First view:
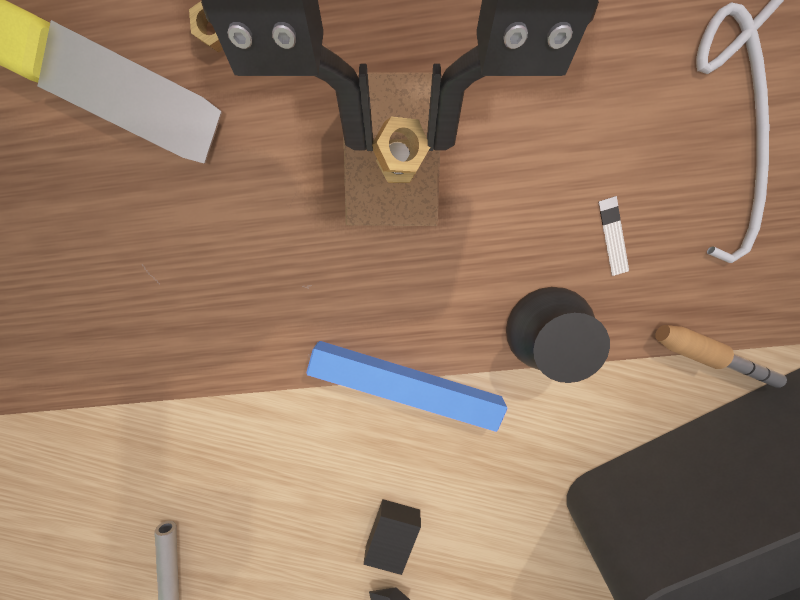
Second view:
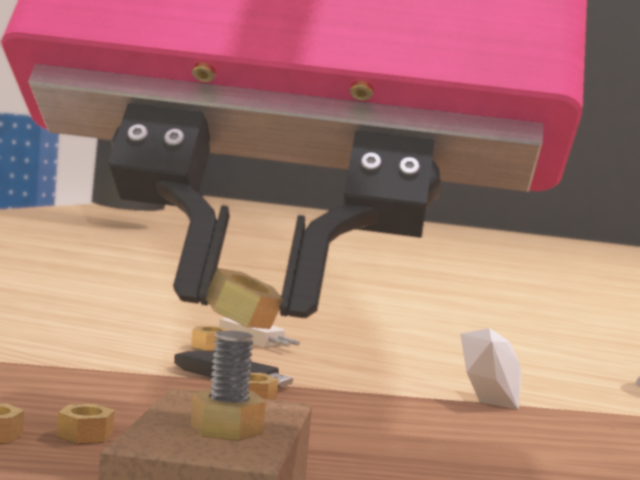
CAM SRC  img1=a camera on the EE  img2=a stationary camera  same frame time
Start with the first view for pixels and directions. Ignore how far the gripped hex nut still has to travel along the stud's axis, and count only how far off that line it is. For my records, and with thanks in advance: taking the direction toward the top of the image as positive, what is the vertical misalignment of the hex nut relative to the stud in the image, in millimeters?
+1.6 mm
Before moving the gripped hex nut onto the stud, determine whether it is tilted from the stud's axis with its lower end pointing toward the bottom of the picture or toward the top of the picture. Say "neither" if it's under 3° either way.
neither
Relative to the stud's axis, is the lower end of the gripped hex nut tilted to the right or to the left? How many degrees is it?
20° left
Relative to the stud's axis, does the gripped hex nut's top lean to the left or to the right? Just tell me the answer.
Right
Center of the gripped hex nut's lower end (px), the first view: [396, 148]
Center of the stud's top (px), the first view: [397, 155]
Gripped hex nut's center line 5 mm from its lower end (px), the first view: [402, 145]
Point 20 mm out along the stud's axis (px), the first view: [393, 144]
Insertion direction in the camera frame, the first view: [0.03, -0.25, 0.97]
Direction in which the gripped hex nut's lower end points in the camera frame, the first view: [-0.31, -0.25, 0.92]
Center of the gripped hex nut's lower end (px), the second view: [237, 314]
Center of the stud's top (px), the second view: [234, 334]
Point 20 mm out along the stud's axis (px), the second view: [242, 234]
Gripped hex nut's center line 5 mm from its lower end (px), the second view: [247, 291]
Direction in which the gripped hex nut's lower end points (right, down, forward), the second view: [-0.41, 0.90, 0.14]
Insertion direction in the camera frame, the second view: [-0.09, 0.99, 0.10]
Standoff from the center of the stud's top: 3.8 mm
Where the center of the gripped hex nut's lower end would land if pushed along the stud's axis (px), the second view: [235, 332]
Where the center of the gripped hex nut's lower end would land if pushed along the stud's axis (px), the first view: [397, 150]
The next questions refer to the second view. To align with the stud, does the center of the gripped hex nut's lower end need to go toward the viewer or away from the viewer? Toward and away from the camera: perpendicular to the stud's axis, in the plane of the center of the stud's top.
Toward
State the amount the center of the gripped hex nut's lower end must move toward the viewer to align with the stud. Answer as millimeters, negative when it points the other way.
1.6
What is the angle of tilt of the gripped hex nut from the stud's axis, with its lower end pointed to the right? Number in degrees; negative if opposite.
-19
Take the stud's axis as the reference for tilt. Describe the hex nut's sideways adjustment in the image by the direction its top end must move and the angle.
Left, 19°
